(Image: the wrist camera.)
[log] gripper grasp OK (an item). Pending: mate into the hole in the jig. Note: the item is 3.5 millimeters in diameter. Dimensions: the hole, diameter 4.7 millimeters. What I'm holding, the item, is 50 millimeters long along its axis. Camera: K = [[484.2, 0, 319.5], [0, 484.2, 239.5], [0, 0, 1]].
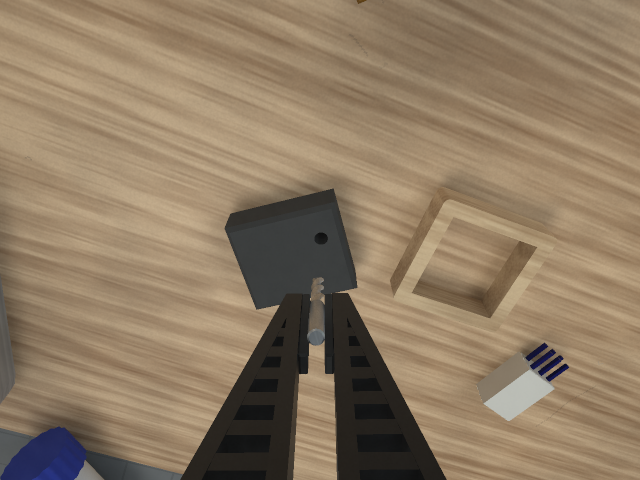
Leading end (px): (318, 280)
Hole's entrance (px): (321, 238)
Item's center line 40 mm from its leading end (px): (316, 322)
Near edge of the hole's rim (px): (321, 232)
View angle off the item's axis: 13 degrees
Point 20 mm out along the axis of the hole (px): (320, 269)
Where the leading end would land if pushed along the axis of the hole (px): (318, 244)
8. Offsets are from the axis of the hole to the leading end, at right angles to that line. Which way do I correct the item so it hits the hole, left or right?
right
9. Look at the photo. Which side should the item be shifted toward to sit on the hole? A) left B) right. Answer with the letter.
B
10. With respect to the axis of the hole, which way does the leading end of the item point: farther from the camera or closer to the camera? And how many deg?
Farther, 19 degrees
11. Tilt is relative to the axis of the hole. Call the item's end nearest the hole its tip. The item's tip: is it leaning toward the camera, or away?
away
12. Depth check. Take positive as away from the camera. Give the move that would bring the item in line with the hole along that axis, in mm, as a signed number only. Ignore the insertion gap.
-2
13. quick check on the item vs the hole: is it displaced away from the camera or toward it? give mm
away from the camera, 2 mm
